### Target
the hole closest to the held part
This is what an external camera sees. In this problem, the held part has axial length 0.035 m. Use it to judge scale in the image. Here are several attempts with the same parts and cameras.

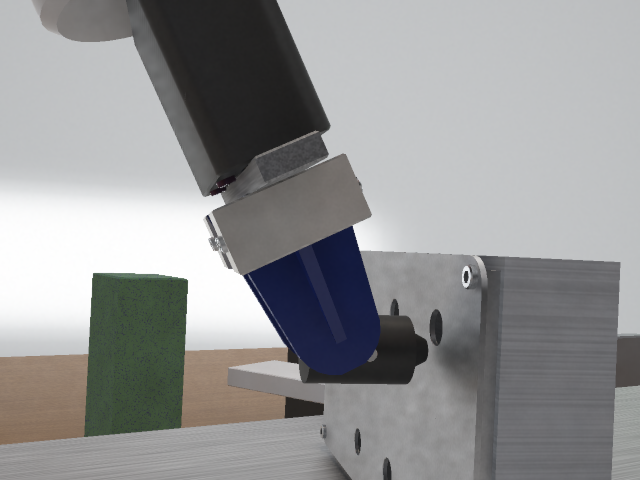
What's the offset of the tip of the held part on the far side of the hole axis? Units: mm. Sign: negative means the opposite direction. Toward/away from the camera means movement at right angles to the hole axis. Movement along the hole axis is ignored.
3.3

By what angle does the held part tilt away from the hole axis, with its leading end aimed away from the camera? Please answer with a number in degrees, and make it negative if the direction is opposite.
0
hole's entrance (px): [435, 327]

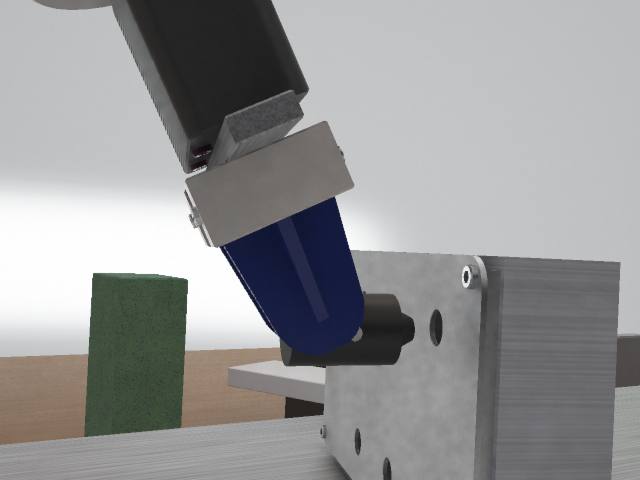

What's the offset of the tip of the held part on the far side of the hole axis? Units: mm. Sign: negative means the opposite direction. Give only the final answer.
-4.5

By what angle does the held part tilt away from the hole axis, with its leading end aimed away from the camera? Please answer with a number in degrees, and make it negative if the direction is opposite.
2
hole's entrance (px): [435, 327]

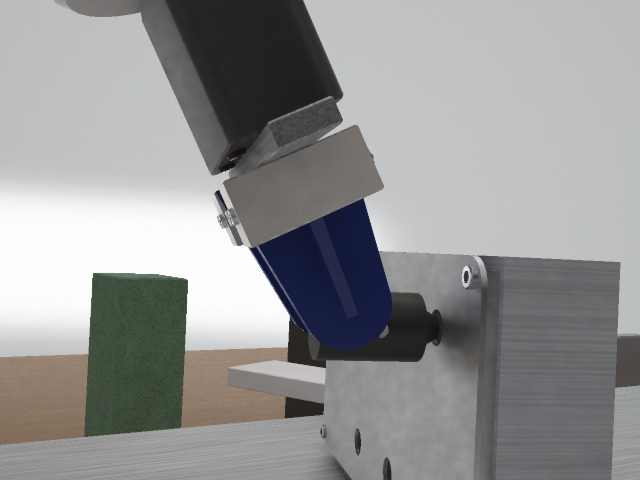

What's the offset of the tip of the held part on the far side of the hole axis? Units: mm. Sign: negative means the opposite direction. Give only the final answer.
0.0

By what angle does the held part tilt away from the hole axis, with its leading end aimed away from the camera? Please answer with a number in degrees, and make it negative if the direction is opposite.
0
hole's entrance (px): [435, 327]

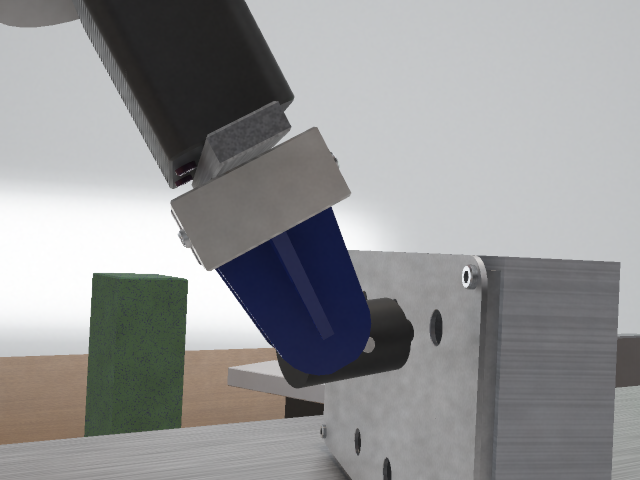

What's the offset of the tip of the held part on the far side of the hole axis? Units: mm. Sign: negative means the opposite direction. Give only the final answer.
-7.2

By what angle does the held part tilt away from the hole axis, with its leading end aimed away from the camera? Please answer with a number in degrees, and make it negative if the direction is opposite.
17
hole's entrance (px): [435, 327]

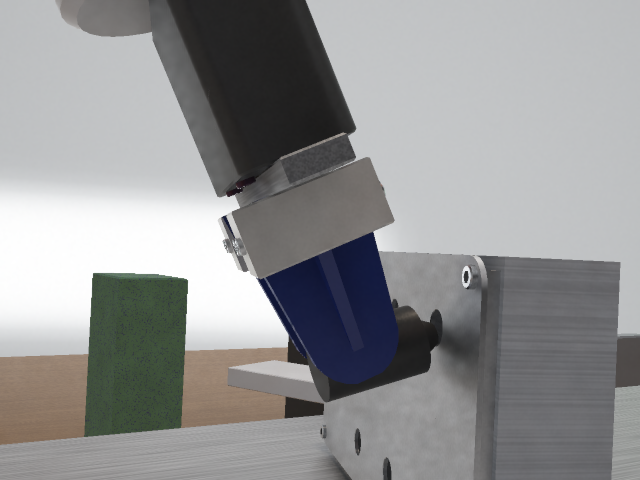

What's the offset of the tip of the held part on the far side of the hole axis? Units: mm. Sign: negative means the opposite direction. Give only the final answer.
-0.7

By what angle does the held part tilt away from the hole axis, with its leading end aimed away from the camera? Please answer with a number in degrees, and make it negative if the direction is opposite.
3
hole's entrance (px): [435, 327]

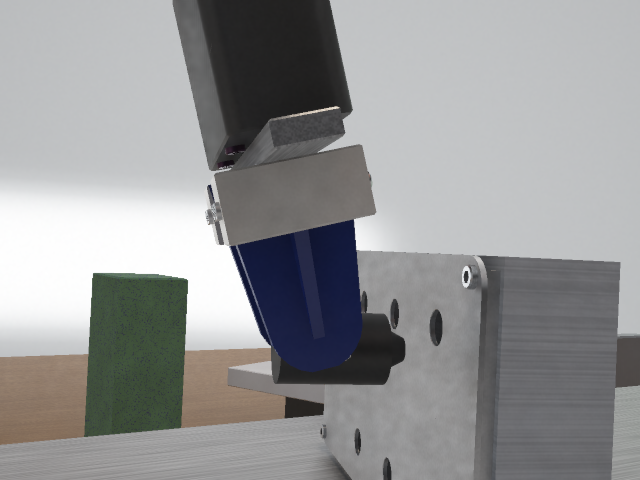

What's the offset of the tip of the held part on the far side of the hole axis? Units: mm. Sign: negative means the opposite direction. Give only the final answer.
-3.5

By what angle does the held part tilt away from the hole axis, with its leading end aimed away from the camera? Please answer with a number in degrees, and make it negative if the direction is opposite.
0
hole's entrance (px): [435, 327]

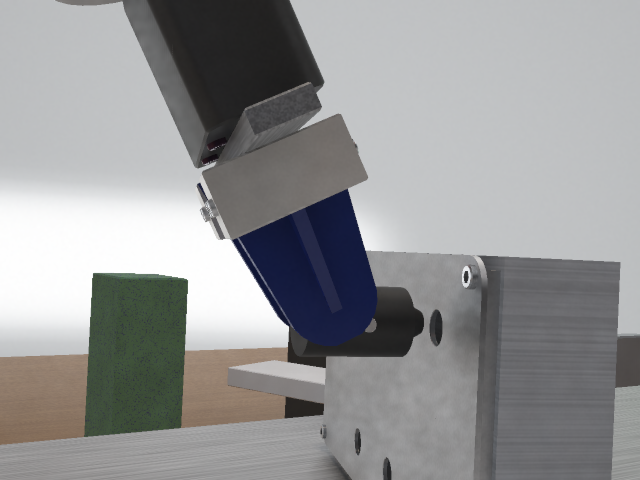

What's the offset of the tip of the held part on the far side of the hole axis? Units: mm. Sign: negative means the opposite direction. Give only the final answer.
-1.2

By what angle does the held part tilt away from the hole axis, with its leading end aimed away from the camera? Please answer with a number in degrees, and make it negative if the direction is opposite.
6
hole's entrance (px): [435, 327]

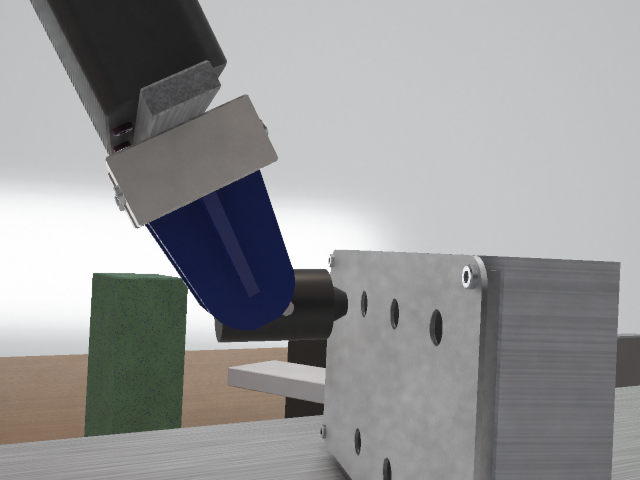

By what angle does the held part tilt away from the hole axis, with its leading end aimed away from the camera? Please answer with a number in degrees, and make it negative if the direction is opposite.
4
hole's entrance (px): [435, 327]
